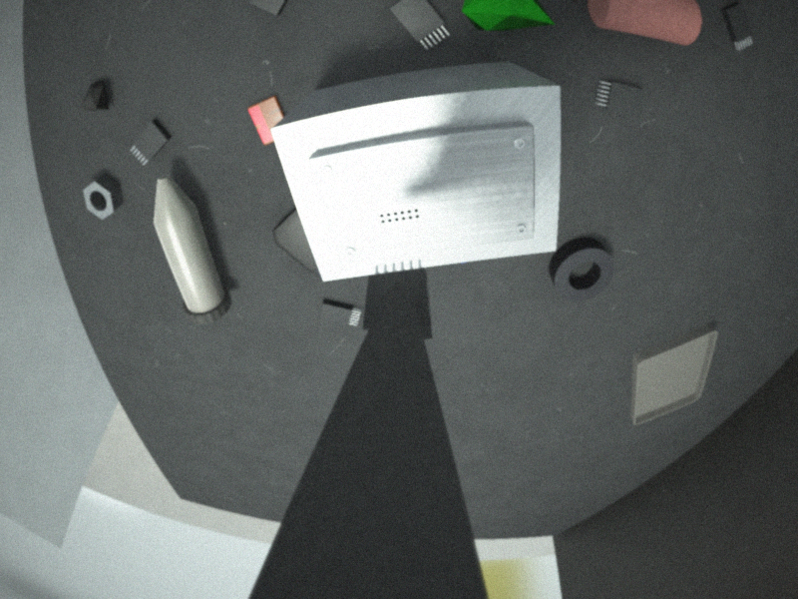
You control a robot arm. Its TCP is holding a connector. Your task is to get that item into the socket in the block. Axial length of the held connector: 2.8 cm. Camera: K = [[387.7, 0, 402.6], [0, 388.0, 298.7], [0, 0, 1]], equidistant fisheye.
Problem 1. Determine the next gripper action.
It's lined up and straight, so slide it straight in.
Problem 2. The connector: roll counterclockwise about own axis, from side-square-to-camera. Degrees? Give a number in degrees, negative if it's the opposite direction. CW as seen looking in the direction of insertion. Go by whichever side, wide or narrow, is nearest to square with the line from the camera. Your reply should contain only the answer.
11
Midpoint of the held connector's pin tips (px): [398, 266]
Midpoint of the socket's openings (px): [399, 216]
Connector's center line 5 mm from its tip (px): [398, 276]
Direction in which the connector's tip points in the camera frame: [0.00, -0.66, 0.76]
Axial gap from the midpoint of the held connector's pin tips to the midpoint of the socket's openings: 31.4 mm
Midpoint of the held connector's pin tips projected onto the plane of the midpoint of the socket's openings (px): [399, 215]
